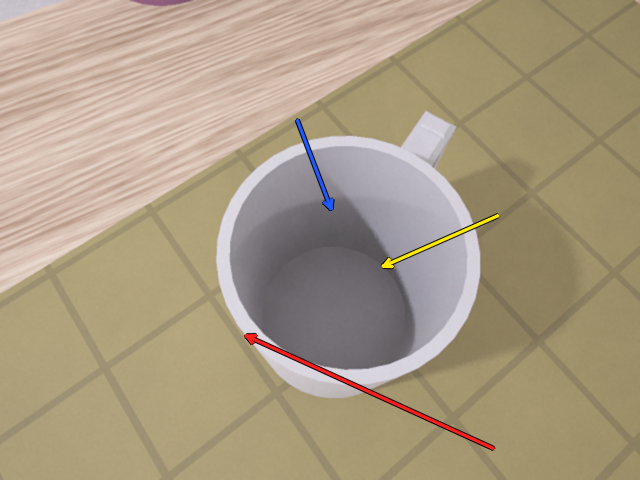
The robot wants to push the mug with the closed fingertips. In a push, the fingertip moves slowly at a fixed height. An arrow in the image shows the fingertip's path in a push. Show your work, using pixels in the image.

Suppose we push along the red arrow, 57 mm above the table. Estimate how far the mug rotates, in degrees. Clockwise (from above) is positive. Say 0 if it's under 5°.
Center of mass: [347, 280]
Path: [493, 448] to [246, 335]
Looking along the push, its line passes 36 mm left of the center of mass.
Pushing on the left turns it clockwise.
Answer: 65
